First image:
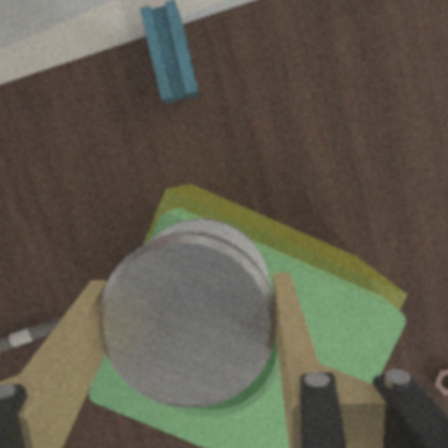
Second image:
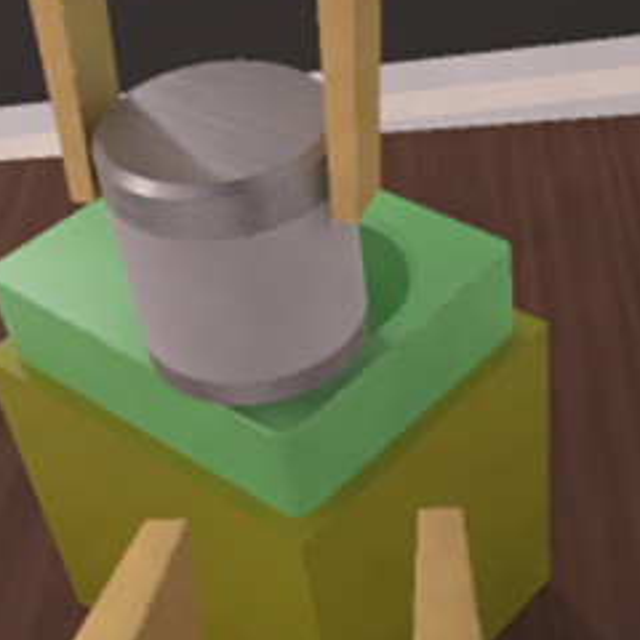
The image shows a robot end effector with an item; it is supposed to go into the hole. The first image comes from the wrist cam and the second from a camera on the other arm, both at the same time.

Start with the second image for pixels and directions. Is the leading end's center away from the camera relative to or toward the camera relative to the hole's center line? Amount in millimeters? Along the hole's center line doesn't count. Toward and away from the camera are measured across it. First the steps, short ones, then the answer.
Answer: The second image: leading end at (259, 336), hole at (294, 277)
The first image: leading end at (203, 283), hole at (207, 346)
Let g be the gap along the axis, d the offset away from the second image's camera, and s the offset to the right in the second image
s ≈ -10.4 mm
In the second image it looks -11.8 mm out along the axis: 0.8 g + 0.59 d + 0.01 s = -11.8
In the first image it looks -6.9 mm across the axis (right is positive): 0.63 d - 0.78 s = -6.9
Solving: g = 3.0 mm, d = -23.8 mm
Answer: Toward, 23.8 mm
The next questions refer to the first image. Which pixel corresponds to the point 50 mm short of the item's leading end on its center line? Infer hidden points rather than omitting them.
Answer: (188, 320)
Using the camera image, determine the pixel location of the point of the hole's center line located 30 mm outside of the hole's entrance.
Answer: (201, 376)
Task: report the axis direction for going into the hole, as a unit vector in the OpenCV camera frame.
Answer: [0.01, -0.16, 0.99]
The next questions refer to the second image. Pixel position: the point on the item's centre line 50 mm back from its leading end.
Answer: (220, 141)
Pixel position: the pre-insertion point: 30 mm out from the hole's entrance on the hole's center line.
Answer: (276, 169)
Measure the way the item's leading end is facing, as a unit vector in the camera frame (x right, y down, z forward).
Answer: [0.07, 0.70, 0.71]
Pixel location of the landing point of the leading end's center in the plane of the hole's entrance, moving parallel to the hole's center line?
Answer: (262, 347)
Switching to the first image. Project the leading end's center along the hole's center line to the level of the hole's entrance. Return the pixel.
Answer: (203, 281)
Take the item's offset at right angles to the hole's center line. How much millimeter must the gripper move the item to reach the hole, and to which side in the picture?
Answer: 8.4 mm to the right
